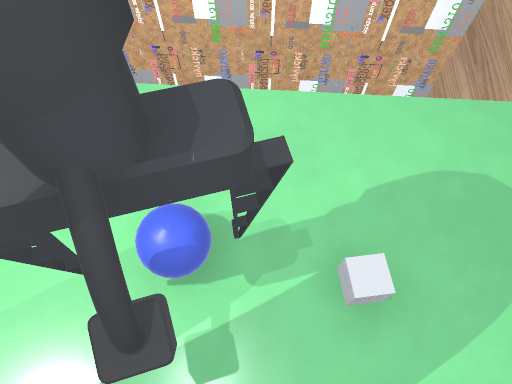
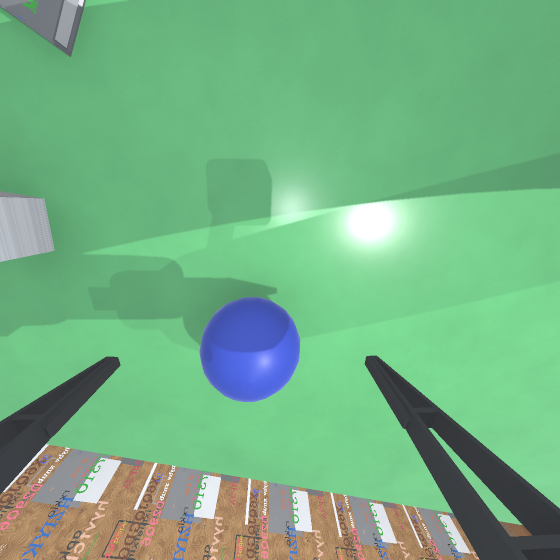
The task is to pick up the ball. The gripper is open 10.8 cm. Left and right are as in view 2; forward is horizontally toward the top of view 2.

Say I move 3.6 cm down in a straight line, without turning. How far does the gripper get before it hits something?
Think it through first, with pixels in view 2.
Path of the gripper's tip: (246, 360) to (253, 318)
Height above the table: 8.0 cm to 4.4 cm
Nothing is in the way.
Answer: All the way
